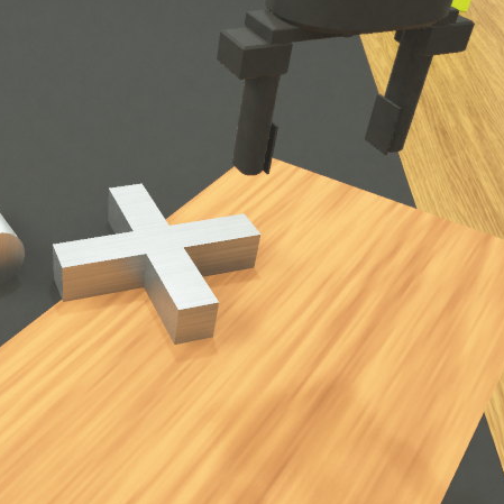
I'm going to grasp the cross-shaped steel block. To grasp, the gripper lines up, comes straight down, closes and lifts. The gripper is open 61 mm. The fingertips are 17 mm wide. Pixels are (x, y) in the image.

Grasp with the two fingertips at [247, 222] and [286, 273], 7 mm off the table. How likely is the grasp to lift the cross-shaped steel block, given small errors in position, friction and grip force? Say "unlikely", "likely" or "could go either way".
unlikely
